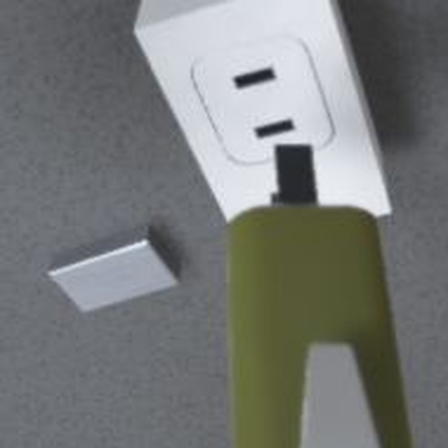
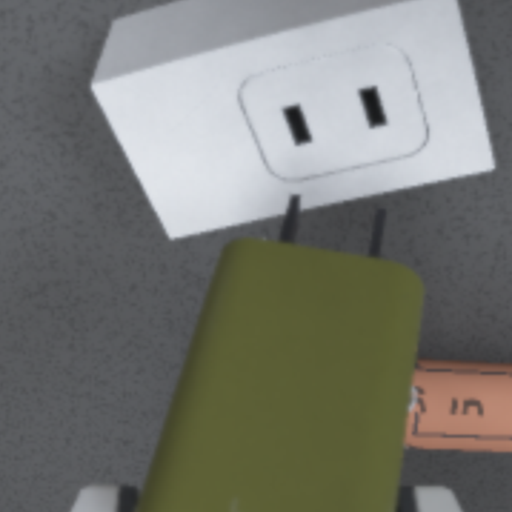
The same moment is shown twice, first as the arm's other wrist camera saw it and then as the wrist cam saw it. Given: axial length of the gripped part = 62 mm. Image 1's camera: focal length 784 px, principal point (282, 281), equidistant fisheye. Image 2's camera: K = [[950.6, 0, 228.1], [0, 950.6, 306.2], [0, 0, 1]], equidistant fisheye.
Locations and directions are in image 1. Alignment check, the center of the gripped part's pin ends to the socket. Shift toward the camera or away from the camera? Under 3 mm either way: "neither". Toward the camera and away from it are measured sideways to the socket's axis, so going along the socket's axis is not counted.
neither
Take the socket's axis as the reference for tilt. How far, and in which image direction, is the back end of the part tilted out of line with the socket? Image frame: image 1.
3° to the right
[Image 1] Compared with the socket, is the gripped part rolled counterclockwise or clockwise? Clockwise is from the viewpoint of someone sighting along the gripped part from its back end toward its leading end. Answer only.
Clockwise
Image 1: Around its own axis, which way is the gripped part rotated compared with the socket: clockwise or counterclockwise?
Clockwise
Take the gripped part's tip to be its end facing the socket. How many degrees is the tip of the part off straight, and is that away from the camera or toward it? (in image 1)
9°, toward the camera
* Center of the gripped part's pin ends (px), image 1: (289, 169)
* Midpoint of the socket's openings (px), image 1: (264, 104)
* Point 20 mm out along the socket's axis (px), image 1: (265, 171)
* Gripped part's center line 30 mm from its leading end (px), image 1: (303, 321)
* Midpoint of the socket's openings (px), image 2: (335, 116)
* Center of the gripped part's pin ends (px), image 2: (337, 215)
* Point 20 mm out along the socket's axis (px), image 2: (336, 193)
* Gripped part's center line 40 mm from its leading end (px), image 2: (287, 437)
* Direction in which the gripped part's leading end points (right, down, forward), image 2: [0.22, -0.74, 0.64]
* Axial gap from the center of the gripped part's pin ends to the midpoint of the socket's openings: 19.8 mm
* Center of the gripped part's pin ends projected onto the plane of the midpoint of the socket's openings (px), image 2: (335, 137)
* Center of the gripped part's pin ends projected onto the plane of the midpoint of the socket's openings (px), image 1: (287, 103)
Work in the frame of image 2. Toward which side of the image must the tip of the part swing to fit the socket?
Left
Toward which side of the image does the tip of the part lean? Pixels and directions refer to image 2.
Right
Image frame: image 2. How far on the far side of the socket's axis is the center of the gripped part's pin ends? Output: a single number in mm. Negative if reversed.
4.3
